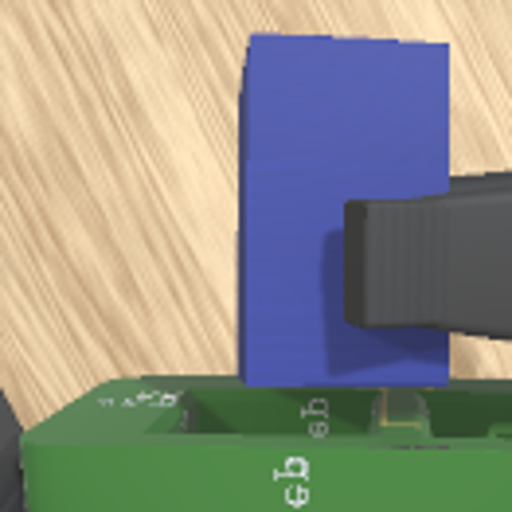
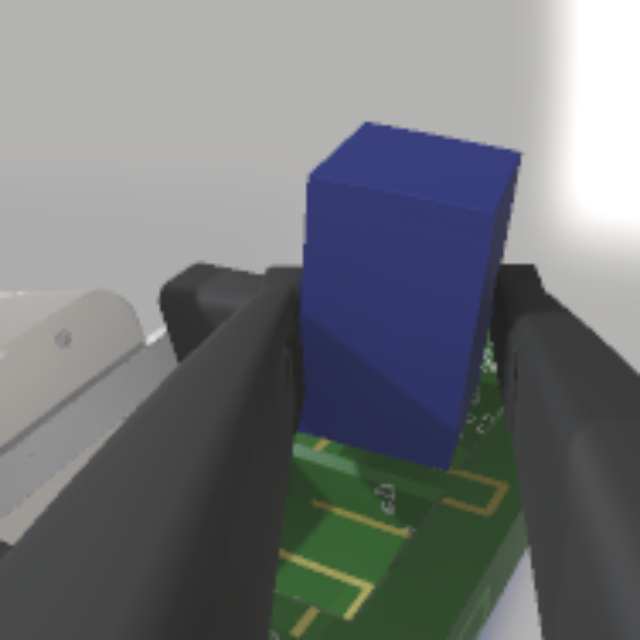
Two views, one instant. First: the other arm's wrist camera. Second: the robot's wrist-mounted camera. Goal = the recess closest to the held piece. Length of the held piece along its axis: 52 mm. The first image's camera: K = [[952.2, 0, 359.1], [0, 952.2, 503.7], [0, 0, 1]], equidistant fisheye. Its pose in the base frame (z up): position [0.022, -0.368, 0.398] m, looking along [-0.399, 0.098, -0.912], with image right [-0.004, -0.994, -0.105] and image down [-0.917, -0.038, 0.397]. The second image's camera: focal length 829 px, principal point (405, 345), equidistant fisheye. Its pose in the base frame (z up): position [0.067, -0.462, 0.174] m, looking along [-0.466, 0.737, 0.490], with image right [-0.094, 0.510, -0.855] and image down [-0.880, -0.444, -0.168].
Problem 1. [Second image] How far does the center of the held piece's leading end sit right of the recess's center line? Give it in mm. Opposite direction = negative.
-5.1
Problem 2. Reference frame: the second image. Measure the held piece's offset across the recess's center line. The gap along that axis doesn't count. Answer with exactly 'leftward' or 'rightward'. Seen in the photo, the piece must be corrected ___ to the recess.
rightward
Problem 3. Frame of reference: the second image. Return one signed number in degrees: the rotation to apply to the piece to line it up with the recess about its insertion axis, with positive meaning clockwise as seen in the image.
12
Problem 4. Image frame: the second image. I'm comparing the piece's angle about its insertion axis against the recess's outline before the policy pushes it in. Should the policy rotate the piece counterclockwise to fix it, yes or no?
No.
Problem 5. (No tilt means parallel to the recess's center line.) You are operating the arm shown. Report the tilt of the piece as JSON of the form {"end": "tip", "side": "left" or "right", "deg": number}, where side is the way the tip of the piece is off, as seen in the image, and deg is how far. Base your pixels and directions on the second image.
{"end": "tip", "side": "left", "deg": 7}
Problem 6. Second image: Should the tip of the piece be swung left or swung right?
It should be swung right.
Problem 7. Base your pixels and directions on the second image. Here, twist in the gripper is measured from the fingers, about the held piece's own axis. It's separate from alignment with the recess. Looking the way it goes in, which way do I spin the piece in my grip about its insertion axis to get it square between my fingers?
Counterclockwise
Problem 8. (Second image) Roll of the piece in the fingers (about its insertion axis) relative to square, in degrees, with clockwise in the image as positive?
16°
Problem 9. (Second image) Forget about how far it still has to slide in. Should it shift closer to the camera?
No
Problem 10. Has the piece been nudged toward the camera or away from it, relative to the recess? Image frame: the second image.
Toward it
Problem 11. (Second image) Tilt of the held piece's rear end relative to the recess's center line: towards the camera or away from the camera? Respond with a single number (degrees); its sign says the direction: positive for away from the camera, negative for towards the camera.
-3
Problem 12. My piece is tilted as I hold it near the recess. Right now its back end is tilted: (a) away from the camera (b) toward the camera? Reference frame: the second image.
b
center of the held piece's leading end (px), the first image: (334, 381)
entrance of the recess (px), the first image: (273, 409)
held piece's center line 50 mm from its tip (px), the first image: (336, 73)
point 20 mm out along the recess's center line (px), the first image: (271, 285)
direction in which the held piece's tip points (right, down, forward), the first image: [-0.01, 0.98, 0.18]
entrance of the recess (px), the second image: (417, 401)
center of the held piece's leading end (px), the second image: (392, 406)
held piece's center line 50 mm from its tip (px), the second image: (422, 170)
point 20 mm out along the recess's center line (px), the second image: (417, 318)
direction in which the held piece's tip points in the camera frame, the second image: [-0.11, 0.83, 0.55]
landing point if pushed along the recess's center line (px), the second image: (392, 426)
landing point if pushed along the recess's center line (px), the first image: (334, 411)
